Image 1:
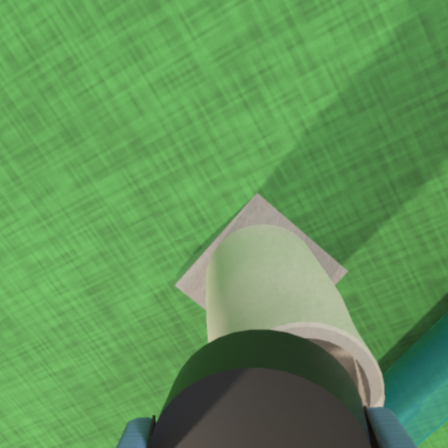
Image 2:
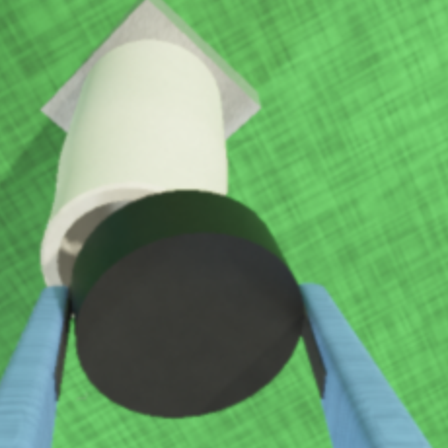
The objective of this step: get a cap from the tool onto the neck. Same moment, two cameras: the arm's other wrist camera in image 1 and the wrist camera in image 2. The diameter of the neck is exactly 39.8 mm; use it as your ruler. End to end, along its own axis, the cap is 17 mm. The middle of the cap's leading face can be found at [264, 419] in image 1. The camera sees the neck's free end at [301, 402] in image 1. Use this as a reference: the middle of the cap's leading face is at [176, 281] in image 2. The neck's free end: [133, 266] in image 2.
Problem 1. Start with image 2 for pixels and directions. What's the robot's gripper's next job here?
Tilt the cap's tail end 10° to the left, pivoting on its leading end. Shift the cap 9 mm to the left and 1 mm away from the viewer. Then push it straight on.
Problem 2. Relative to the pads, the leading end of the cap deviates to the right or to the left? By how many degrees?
7° left
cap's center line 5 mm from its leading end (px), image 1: [263, 433]
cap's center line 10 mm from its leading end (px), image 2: [185, 310]
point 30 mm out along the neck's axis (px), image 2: [123, 360]
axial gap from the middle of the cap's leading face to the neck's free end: 5 mm
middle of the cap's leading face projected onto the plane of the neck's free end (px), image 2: [177, 267]
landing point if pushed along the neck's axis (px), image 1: [262, 405]
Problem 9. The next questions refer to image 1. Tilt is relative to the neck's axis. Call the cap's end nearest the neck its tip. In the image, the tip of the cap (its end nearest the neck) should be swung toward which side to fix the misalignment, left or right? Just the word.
left
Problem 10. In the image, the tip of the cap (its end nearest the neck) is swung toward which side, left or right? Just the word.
right
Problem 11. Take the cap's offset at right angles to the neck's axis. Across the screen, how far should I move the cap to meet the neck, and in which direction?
9 mm to the right
